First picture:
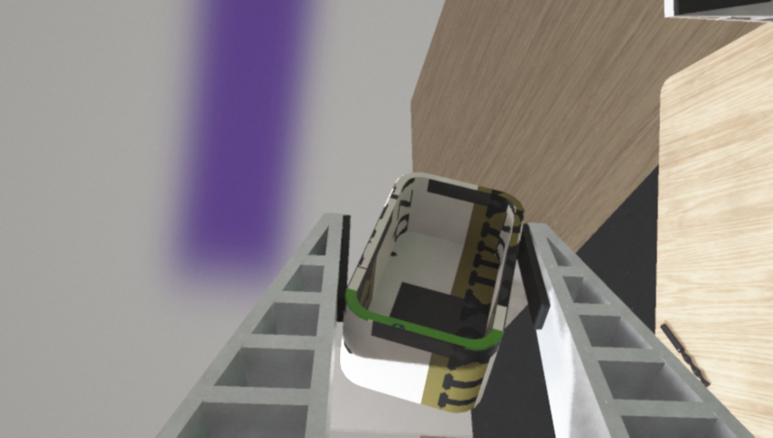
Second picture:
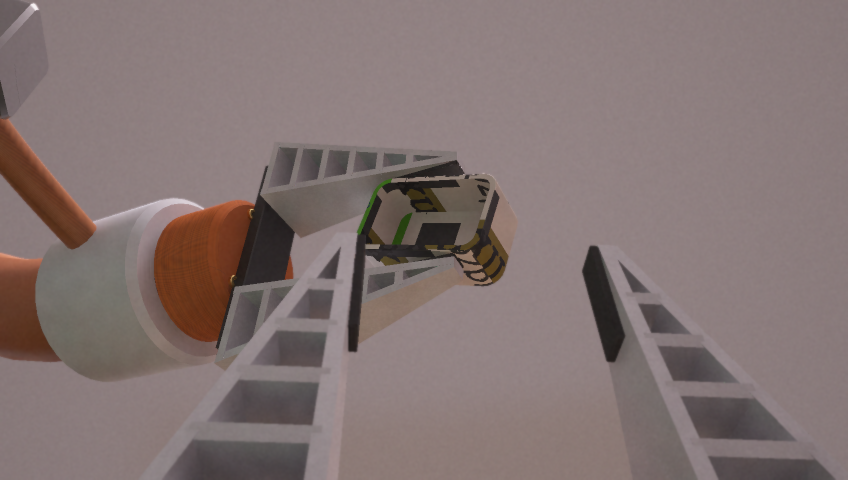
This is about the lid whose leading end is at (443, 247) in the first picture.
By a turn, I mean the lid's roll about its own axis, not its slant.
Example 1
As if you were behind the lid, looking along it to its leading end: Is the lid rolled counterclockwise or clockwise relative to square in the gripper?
counterclockwise
